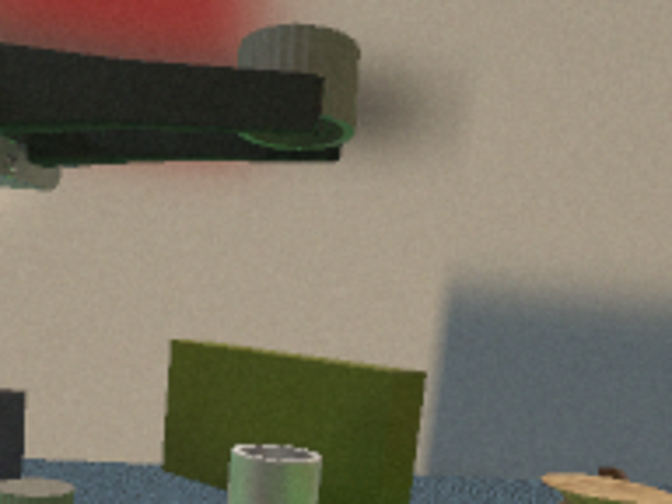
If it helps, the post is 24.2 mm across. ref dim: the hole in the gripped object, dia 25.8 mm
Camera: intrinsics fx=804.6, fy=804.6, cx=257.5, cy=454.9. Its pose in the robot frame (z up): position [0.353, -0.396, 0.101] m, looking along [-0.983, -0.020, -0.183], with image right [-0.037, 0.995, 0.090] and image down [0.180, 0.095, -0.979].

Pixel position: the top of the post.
[276, 452]

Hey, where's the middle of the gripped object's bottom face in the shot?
[295, 131]

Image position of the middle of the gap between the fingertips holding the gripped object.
[332, 122]

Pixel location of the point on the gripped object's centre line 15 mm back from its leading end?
[298, 72]

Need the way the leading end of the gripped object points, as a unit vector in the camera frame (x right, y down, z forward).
[-0.04, 1.00, 0.09]

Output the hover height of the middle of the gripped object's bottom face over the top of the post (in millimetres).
83.1 mm

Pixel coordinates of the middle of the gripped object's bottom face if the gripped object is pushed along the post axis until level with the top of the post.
[266, 442]

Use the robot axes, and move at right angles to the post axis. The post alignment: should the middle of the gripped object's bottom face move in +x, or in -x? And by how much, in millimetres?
Unclear from this view: probably between 5.0 mm -x and 17.0 mm +x. A closer look or another angle would help.

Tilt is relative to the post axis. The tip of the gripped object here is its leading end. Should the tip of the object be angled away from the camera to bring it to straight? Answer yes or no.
yes

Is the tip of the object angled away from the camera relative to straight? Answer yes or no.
no

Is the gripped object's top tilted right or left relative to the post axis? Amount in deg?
Left, 3°

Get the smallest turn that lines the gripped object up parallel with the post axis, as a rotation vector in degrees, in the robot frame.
[-3, 6, 0]

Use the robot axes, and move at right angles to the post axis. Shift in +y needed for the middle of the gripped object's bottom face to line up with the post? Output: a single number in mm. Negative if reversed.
3.1

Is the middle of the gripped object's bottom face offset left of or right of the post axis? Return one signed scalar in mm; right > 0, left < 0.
-3.0

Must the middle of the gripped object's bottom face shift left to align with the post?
No

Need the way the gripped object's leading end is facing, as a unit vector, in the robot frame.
[0.10, 0.05, -0.99]

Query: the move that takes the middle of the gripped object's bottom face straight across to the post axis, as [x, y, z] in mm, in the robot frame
[13.6, 3.1, 0.0]

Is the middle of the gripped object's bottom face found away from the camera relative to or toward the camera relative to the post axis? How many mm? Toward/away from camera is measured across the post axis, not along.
Hard to tell from this view: somewhere between 11.0 mm away and 33.0 mm away. I'd look again from closer, or from another side.
